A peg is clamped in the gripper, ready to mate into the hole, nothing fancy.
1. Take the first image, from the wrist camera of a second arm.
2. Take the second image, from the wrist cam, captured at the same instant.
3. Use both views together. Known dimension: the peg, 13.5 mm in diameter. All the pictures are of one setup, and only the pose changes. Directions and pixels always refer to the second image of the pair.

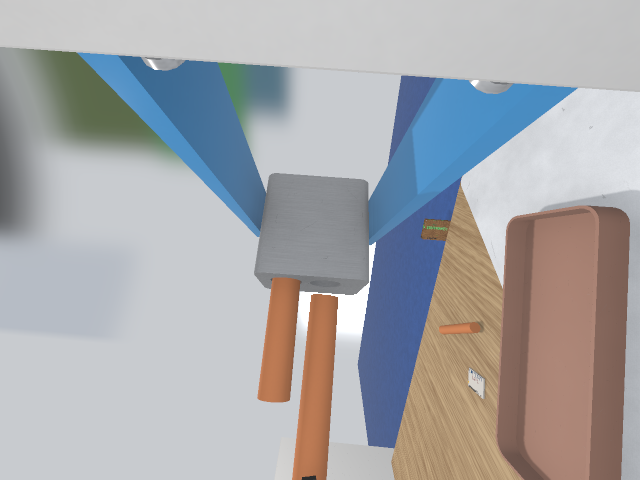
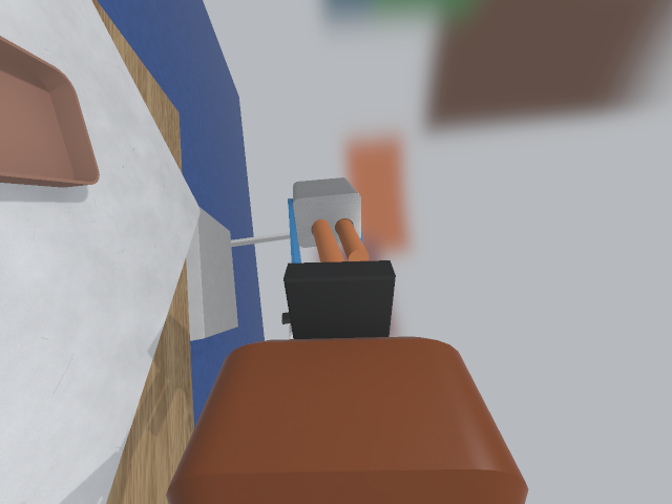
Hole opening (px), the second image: (320, 229)

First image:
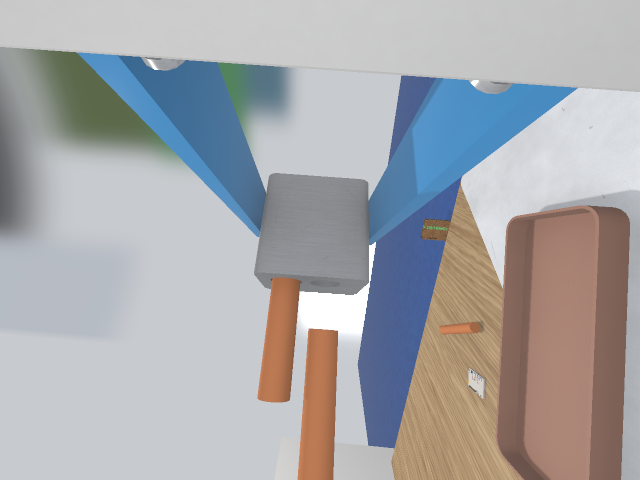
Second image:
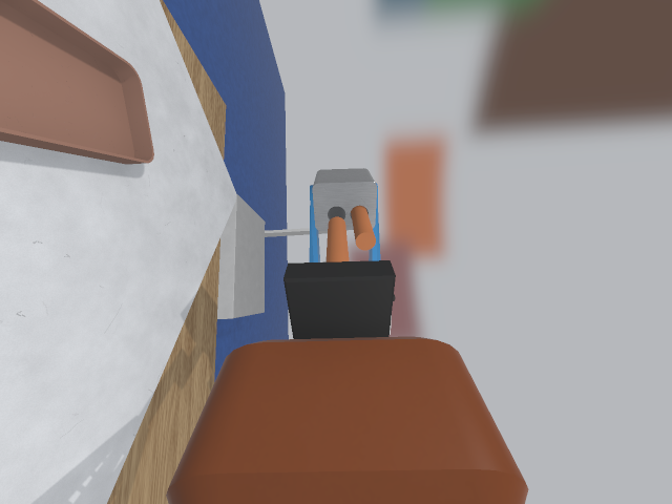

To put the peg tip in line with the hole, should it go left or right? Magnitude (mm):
0.0 mm
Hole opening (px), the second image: (336, 214)

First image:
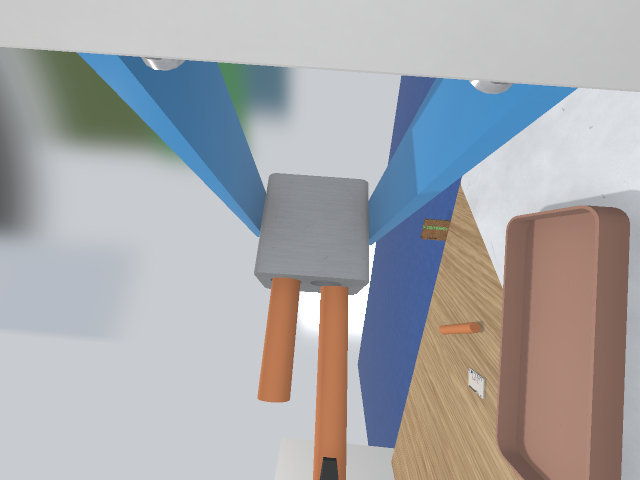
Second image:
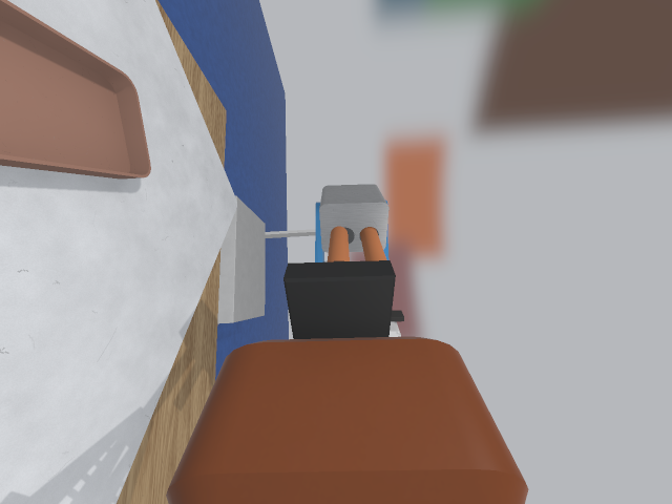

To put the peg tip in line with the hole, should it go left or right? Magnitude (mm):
4.5 mm right
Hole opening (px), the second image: (344, 236)

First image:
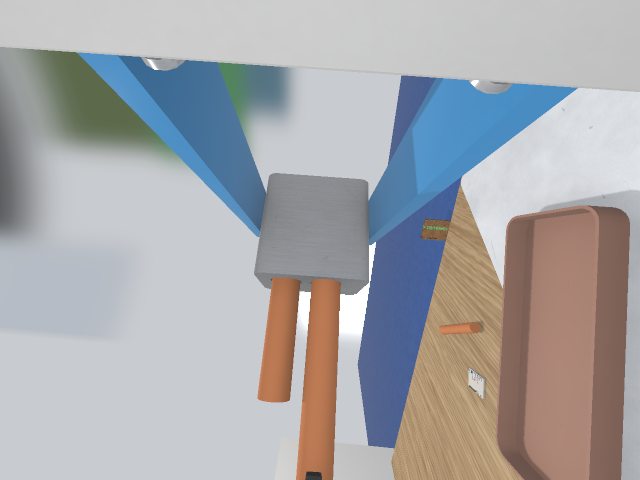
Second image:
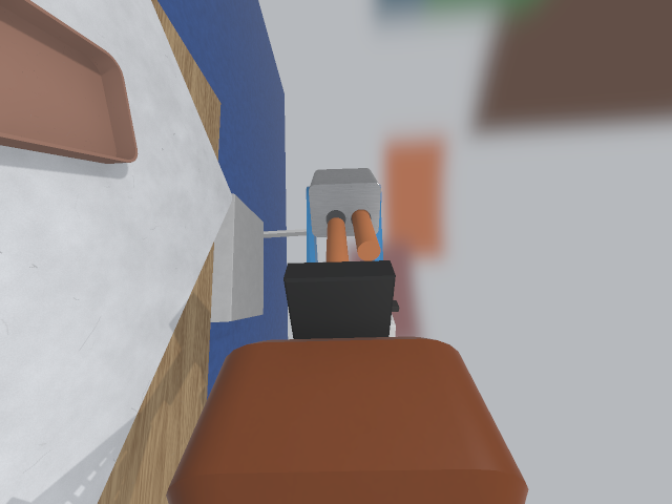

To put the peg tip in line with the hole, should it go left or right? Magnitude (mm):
0.2 mm left
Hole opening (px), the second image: (335, 219)

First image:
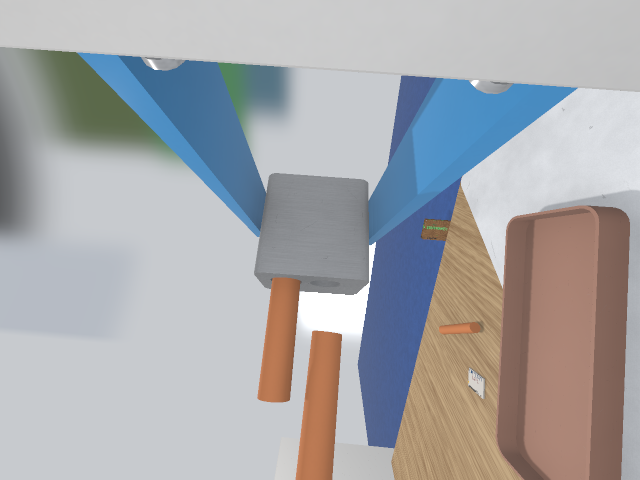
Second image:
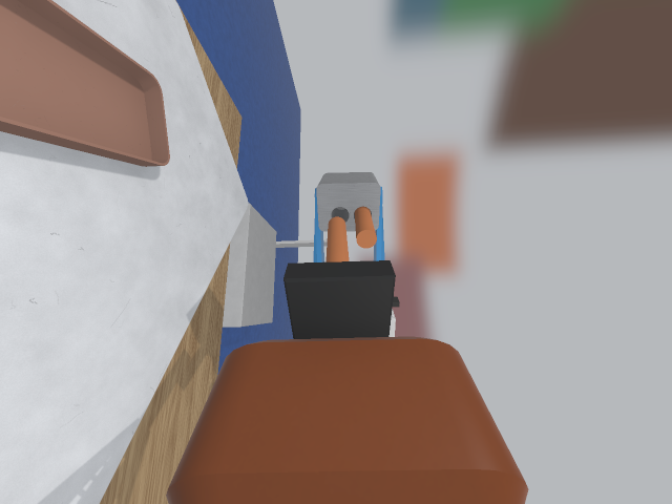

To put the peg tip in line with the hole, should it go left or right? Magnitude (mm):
1.8 mm right
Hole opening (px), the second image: (340, 215)

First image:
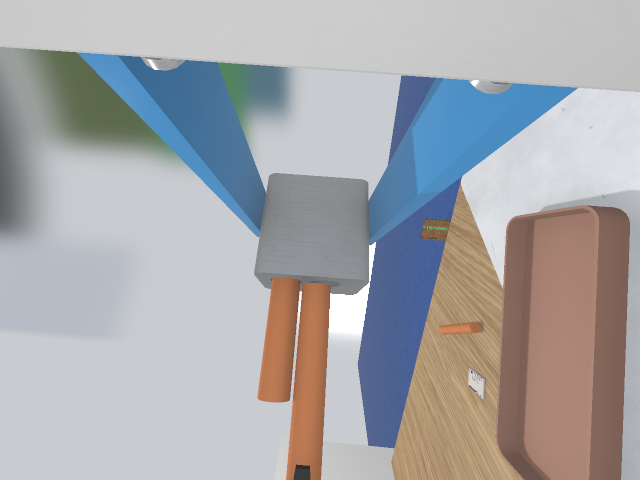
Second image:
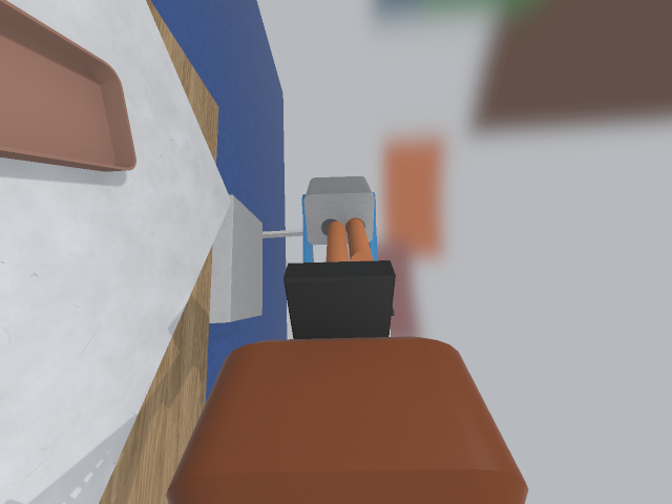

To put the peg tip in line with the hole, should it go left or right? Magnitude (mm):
4.3 mm left
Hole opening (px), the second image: (330, 227)
